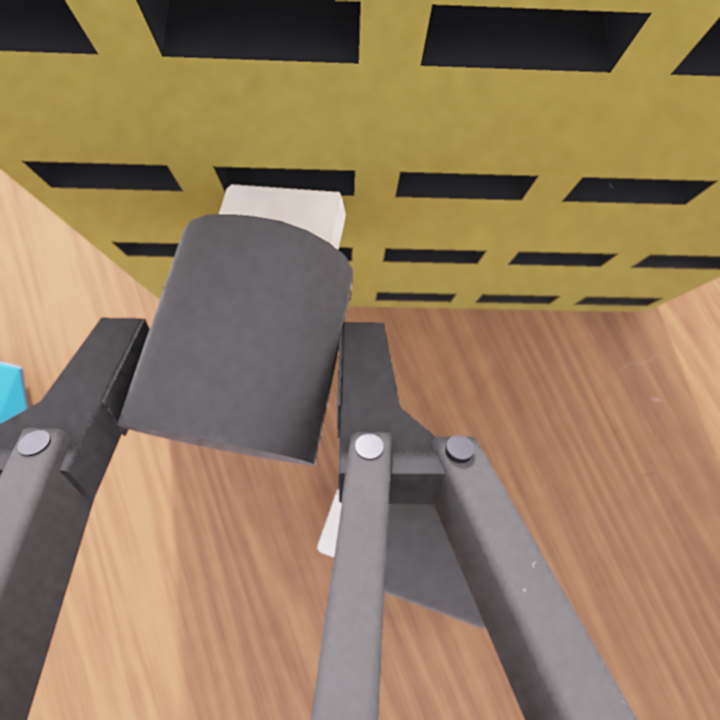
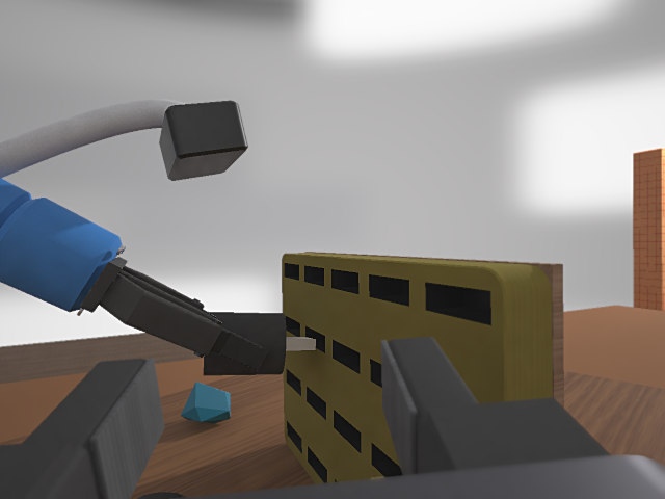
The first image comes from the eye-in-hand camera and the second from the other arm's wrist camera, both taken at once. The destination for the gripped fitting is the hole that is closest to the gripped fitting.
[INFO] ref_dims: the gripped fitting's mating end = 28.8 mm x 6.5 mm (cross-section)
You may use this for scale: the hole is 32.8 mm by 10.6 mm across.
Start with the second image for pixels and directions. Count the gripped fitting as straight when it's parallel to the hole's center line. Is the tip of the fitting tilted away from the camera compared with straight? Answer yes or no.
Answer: no
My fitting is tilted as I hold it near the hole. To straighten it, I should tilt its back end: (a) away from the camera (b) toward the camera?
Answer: b
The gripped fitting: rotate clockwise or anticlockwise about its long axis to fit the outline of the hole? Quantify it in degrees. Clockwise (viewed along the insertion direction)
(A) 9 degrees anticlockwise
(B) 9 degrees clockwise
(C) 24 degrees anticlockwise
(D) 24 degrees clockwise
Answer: B
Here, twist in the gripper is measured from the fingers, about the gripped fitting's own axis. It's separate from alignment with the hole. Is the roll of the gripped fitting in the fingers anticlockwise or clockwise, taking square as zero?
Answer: anticlockwise
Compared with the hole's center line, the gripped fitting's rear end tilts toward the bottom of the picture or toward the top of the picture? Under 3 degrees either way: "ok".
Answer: up
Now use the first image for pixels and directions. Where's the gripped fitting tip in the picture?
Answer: [287, 197]
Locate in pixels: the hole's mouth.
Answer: [287, 181]
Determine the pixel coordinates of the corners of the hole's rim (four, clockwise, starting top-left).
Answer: [212, 166], [355, 170], [354, 196], [224, 192]
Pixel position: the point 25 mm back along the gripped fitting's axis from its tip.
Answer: [263, 288]
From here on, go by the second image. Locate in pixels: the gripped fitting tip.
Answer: [310, 343]
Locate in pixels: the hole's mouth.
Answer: [314, 339]
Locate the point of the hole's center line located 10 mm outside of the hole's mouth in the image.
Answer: [299, 340]
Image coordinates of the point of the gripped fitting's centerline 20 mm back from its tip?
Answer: [278, 343]
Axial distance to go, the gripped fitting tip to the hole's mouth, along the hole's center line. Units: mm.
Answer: 2.6 mm
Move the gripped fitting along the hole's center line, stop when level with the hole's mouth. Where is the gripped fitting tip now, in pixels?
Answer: [314, 342]
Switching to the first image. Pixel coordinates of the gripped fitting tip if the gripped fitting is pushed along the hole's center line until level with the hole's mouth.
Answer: [288, 187]
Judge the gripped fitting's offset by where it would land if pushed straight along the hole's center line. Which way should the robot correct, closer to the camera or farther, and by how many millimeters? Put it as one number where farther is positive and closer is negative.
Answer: -2.4 mm
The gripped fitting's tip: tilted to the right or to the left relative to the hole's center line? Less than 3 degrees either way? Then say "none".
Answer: right
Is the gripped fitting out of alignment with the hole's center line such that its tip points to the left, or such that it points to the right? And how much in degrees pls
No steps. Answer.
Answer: right, 10 degrees
